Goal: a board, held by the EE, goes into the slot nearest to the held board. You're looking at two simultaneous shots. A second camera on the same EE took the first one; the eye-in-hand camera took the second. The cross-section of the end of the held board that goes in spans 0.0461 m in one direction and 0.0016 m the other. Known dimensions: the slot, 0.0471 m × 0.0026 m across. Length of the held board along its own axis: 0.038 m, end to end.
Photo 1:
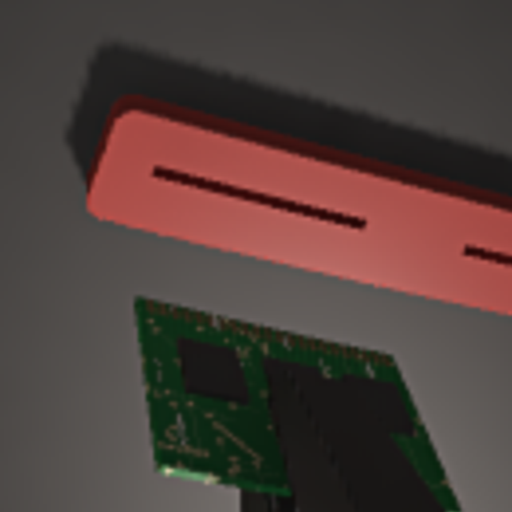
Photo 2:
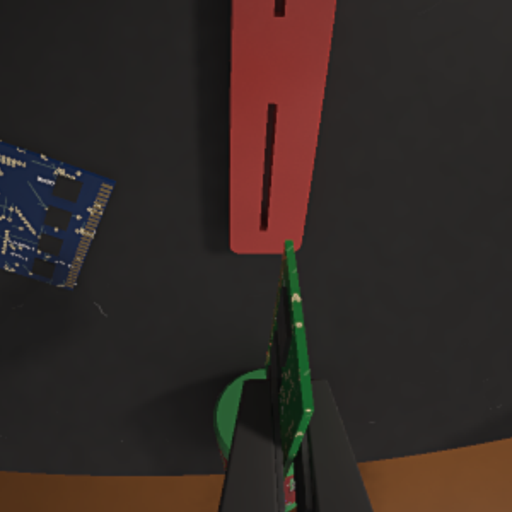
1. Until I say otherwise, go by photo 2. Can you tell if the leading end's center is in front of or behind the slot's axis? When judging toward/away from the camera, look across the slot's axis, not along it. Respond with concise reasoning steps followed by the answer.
Photo 2: leading end at [276, 311], slot at [267, 173]
Photo 1: leading end at [268, 330], slot at [263, 199]
Let g be the gap along the axis, d the offset away from photo 2's camera, and s the offset to the right in photo 2
s ≈ -2.0 mm
In photo 2 it looks 32.4 mm out along the axis: 0.57 g + 0.82 d + 0.01 s = 32.4
In photo 1 it looks 20.6 mm out along the axis: 0.53 g - 0.39 d + 0.75 s = 20.6
Solving: g = 46.8 mm, d = 7.0 mm
So: Behind
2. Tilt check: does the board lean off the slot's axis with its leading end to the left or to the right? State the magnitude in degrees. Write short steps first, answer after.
Leading end at [276, 311]
30 mm back along its center line: [285, 427]
If it were straight, that would be at [289, 428]
The difference has a component of 3.3 px to the left
At about 4.96 px/mm, that's 3.3 / 4.96 = 0.7 mm
Its rear end leans asin(0.7 / 30) = 1° that way, so its leading end points to the right
So: Right, 1°
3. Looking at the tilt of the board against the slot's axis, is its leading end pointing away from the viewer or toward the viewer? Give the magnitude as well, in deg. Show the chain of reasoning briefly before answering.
Leading end at [276, 311]
30 mm back along its center line: [285, 427]
If it were straight, that would be at [289, 428]
The difference has a component of 1.6 px toward the viewer
At about 1.89 px/mm, that's 1.6 / 1.89 = 0.8 mm
Its rear end leans asin(0.8 / 30) = 2° that way, so its leading end points away from the viewer
So: Away, 2°
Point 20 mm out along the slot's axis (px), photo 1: [280, 254]
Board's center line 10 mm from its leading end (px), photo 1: [280, 369]
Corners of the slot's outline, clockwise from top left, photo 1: [155, 165], [368, 220], [363, 230], [151, 176]
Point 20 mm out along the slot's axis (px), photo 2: [273, 215]
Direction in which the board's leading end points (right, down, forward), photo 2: [-0.03, -0.77, 0.64]
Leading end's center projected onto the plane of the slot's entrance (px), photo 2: [263, 192]
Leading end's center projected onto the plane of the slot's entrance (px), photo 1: [231, 187]
